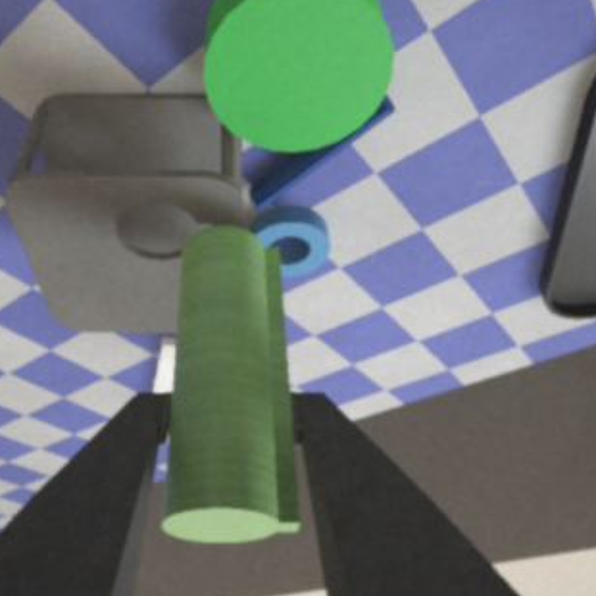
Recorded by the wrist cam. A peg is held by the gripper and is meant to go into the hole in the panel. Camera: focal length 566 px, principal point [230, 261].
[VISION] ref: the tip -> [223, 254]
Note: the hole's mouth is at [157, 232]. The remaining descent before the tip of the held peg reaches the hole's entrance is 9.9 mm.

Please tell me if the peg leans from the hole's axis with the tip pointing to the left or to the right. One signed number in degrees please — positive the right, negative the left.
0

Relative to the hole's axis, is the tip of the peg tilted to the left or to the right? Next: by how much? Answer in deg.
0°

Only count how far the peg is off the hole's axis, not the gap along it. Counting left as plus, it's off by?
-23.6 mm

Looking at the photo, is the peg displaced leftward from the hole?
No
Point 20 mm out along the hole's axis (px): [152, 276]
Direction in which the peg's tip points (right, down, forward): [0.00, -0.76, 0.64]
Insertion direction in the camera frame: [0.00, -0.76, 0.64]
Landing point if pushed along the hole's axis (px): [223, 233]
